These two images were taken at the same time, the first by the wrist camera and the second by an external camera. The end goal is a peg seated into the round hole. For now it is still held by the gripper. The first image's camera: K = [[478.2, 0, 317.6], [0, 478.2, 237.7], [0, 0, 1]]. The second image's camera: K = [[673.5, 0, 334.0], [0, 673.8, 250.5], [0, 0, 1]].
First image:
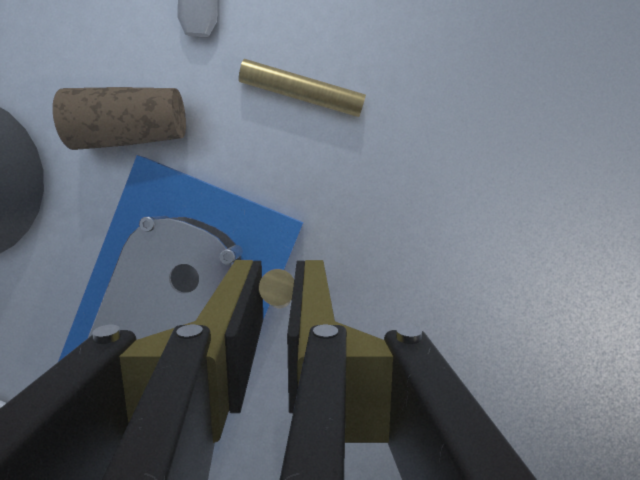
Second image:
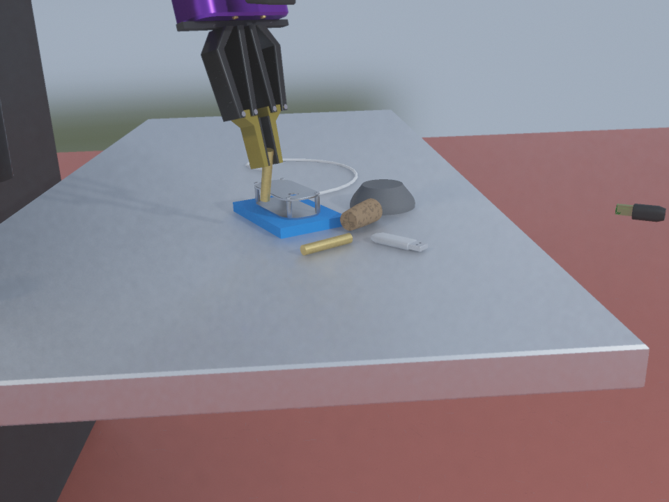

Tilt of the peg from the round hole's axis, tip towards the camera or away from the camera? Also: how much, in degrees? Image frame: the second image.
away, 12°

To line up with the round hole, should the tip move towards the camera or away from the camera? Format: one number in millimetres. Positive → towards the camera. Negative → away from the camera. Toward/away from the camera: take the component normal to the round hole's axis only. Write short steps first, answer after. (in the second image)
The second image: tip at [265, 199], round hole at [293, 194]
The first image: tip at [279, 295], round hole at [184, 278]
Let g be the gap along the axis, d the offset away from the second image's camera, and s the offset to the right in the second image
s ≈ -27.3 mm
In the second image it looks -4.1 mm out along the axis: 0.97 g + 0.25 d + 0.01 s = -4.1
In the first image it looks -24.8 mm out along the axis: 0.3 g + 0.93 d + 0.2 s = -24.8
Solving: g = 1.5 mm, d = -21.3 mm
Answer: -21.3

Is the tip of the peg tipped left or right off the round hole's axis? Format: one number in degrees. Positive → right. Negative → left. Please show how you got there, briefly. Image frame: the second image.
Tip at [265, 199]
50 mm back along its center line: [268, 150]
If it were straight, that would be at [261, 146]
The difference has a component of 7.1 px right
At about 1.11 px/mm, that's 7.1 / 1.11 = 6.4 mm
Its tail end leans asin(6.4 / 50) = 7° that way, so its tip points left
Answer: -7
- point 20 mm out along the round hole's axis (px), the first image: [166, 289]
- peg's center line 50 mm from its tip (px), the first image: [277, 287]
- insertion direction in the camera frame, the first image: [-0.01, -0.08, 1.00]
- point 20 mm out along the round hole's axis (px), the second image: [292, 173]
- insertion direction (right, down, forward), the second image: [0.03, 0.94, 0.33]
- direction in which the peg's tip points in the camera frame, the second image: [-0.12, 0.86, 0.50]
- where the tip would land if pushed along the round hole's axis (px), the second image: [265, 201]
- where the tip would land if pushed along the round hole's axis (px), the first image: [279, 294]
